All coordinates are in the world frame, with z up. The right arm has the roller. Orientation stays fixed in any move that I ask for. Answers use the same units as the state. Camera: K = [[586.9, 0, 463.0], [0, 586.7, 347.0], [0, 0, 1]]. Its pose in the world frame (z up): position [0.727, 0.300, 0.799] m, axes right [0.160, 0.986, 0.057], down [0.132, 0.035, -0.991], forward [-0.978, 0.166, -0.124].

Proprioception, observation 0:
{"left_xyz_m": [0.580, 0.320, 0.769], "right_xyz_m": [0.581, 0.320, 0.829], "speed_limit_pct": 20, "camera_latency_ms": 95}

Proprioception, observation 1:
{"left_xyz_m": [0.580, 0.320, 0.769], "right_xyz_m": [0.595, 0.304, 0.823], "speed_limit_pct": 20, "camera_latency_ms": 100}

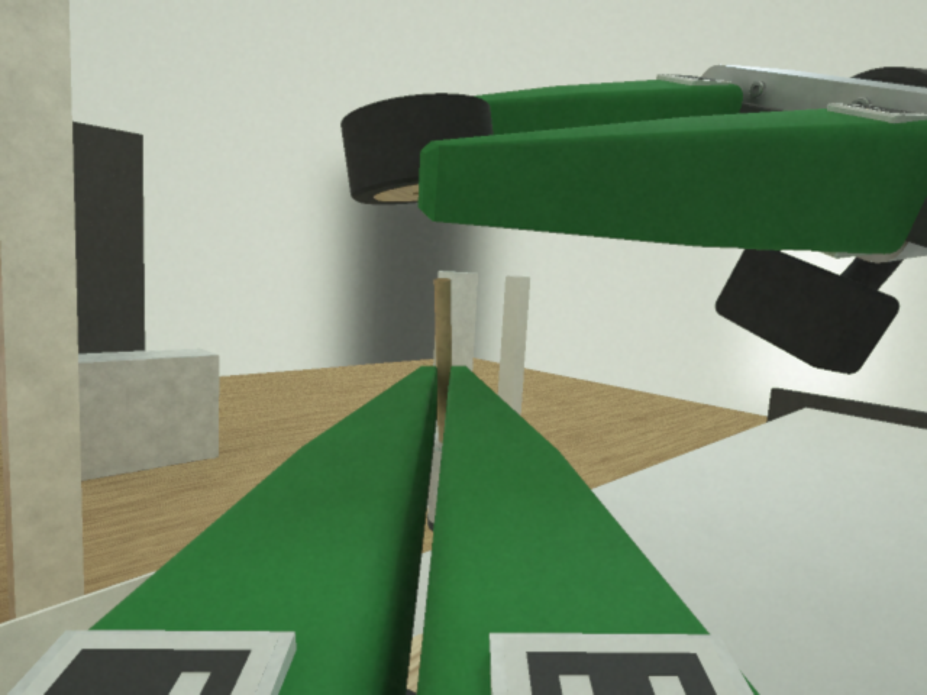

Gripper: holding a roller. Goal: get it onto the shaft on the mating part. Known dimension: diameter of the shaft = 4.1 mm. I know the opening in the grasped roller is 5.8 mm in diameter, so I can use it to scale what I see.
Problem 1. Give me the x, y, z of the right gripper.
[0.595, 0.304, 0.823]
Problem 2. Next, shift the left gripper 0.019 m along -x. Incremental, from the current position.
[-0.019, 0.000, 0.000]
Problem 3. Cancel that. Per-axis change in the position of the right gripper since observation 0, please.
[0.014, -0.016, -0.006]
